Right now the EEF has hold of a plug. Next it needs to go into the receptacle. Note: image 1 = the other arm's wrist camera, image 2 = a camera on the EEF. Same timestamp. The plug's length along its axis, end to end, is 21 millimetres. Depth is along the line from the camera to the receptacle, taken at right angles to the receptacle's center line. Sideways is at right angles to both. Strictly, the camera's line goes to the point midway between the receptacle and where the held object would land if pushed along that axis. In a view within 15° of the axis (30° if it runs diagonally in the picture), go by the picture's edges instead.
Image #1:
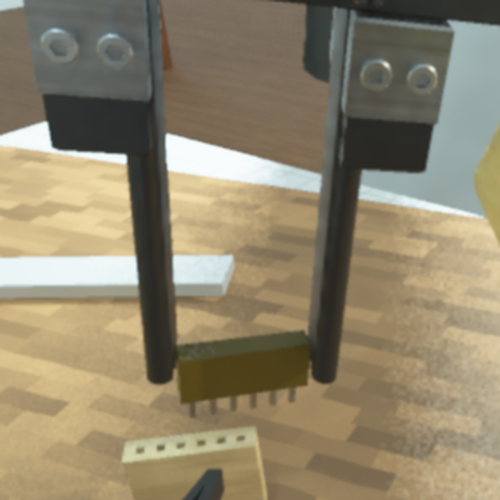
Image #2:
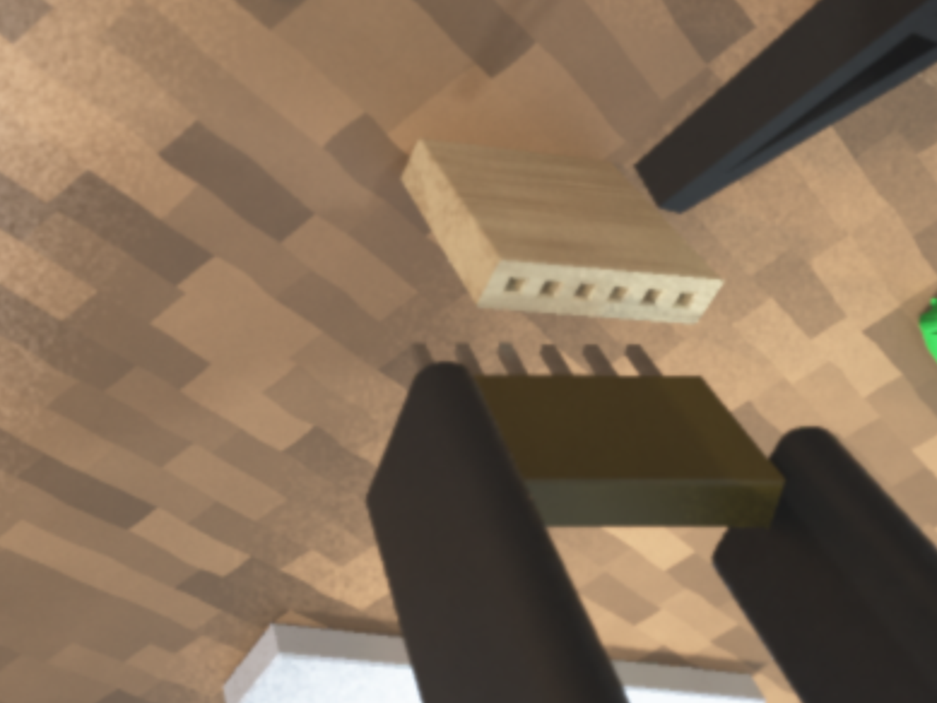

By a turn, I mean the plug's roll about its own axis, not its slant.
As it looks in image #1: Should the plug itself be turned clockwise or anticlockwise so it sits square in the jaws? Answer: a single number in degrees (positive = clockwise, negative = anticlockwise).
12

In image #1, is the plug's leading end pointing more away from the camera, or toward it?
away
